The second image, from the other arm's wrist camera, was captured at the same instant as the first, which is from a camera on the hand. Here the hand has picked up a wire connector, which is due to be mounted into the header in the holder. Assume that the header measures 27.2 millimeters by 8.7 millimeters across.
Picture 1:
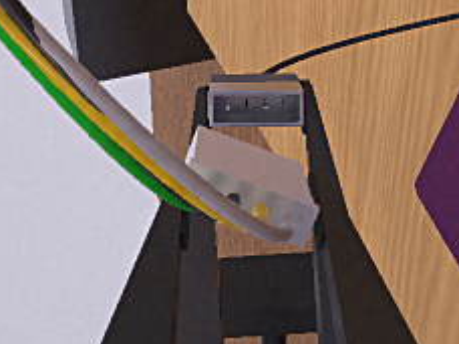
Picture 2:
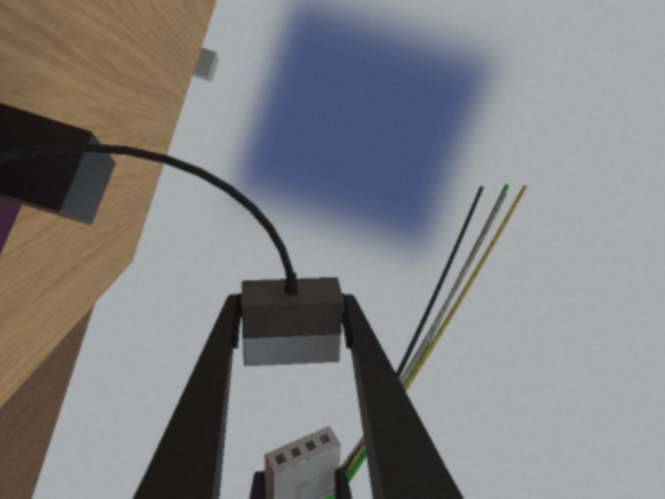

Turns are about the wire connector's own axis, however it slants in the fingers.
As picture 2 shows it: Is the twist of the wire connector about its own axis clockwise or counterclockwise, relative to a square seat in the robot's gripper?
counterclockwise
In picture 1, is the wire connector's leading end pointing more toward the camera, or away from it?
away
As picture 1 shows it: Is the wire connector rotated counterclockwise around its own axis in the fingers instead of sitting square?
no
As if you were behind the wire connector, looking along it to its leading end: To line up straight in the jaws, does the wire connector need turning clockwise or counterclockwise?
counterclockwise
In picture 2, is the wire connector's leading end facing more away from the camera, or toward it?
toward
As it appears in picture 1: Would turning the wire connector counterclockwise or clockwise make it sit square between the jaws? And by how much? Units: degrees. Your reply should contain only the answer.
22 deg counterclockwise
